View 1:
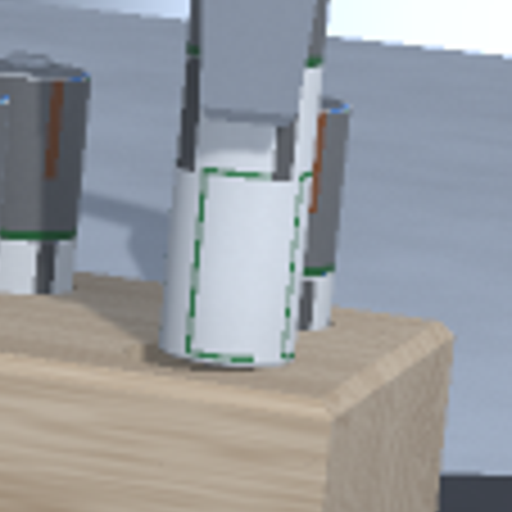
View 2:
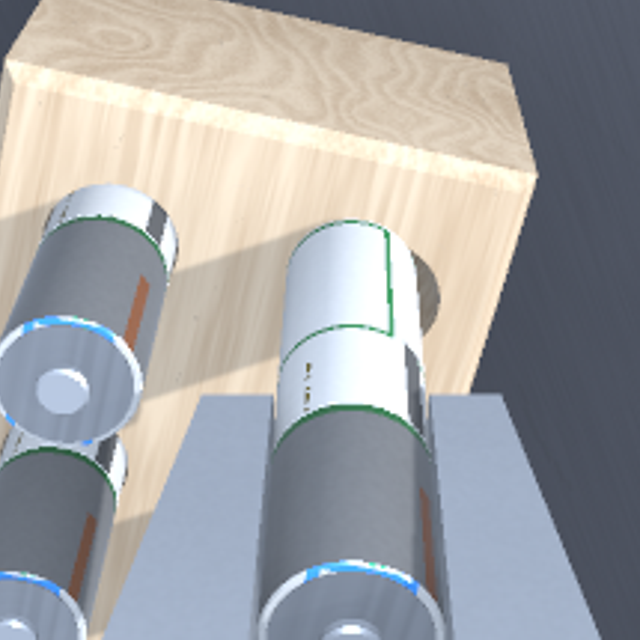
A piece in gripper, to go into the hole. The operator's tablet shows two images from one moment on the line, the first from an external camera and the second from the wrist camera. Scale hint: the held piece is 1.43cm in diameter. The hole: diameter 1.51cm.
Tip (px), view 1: [225, 355]
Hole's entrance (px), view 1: [193, 357]
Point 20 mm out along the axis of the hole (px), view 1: [211, 168]
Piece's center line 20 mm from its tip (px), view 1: [244, 166]
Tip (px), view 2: [351, 274]
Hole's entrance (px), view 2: [372, 299]
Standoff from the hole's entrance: 0.2 mm
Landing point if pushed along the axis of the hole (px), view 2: [351, 273]
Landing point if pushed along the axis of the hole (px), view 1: [225, 356]
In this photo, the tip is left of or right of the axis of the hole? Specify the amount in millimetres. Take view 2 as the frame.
Left, 2.4 mm
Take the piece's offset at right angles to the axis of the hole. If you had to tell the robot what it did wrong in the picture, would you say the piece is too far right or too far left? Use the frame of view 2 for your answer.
I'd say it's too far left.
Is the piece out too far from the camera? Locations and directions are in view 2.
No
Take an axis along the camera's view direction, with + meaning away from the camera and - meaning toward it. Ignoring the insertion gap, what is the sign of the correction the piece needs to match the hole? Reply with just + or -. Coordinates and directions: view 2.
+
